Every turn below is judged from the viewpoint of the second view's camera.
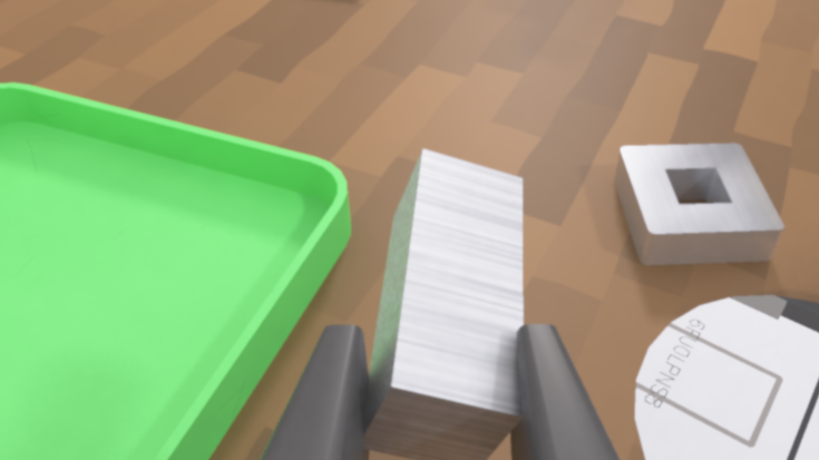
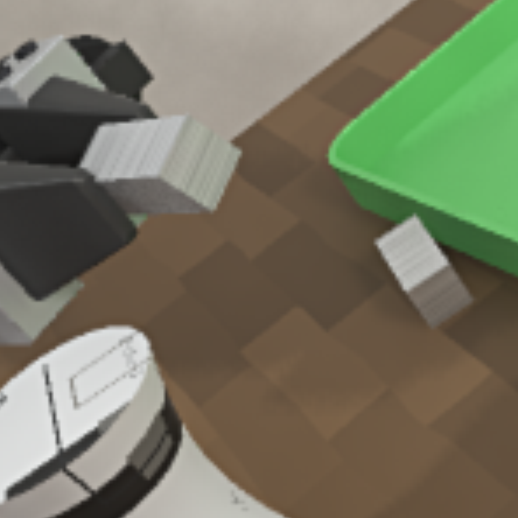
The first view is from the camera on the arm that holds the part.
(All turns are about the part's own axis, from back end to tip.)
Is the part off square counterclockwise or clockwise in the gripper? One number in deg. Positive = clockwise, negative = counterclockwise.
-18
